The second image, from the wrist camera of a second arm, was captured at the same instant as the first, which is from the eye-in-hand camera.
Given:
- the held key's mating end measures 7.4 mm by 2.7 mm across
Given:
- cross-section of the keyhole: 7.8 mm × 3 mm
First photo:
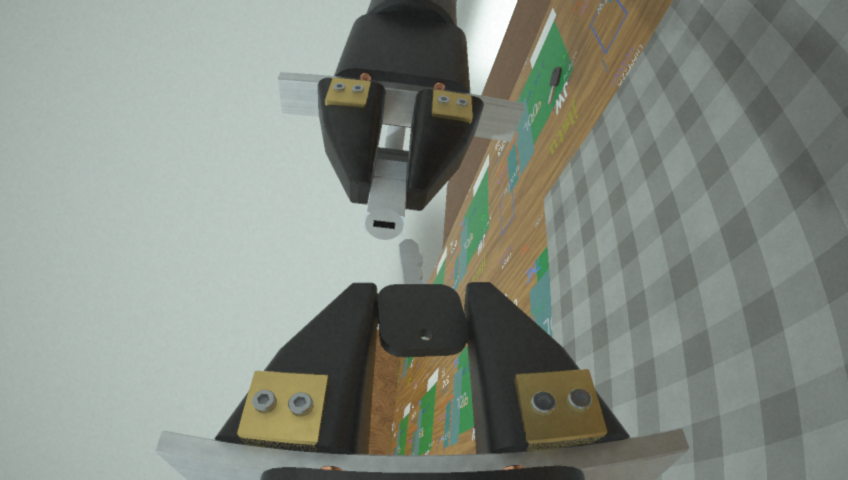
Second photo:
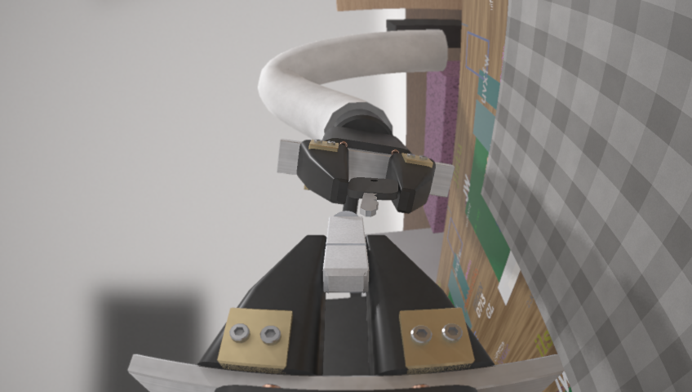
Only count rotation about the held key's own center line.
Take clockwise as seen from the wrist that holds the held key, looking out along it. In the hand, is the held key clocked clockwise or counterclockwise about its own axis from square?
clockwise
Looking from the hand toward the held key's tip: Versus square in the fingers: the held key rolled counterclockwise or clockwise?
clockwise
